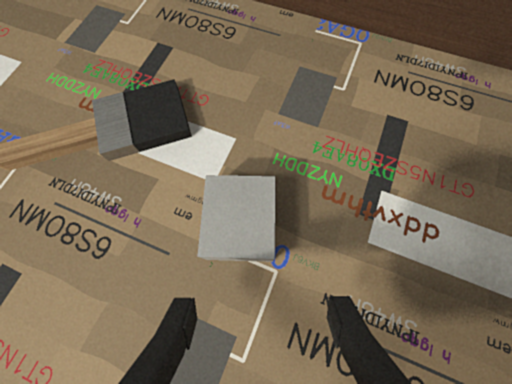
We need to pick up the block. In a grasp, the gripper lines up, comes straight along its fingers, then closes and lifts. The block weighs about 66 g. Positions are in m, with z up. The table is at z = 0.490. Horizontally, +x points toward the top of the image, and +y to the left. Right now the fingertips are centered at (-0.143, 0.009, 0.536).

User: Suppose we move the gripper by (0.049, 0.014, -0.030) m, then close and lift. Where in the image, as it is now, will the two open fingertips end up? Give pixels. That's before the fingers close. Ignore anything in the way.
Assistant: (192, 225) and (289, 224)

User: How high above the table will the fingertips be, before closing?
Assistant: 0.016 m

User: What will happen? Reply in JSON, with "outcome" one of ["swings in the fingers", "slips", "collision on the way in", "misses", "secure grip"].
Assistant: {"outcome": "secure grip"}
